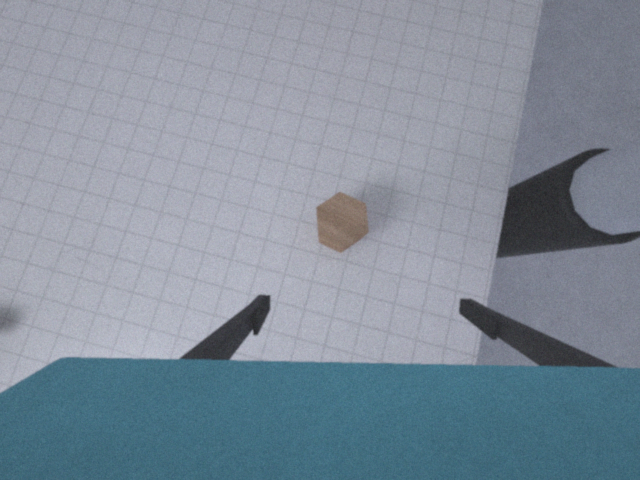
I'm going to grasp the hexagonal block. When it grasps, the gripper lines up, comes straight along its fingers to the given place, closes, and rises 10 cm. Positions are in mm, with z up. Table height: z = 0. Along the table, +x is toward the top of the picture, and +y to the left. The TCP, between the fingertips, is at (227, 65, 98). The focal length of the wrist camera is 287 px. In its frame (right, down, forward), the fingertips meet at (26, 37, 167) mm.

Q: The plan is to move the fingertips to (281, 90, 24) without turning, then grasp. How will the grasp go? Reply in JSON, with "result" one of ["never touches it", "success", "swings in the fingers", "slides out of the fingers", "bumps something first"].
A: {"result": "success"}

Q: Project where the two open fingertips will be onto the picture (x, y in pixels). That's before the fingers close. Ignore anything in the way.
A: (257, 231) and (384, 234)

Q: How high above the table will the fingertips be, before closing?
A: 24 mm
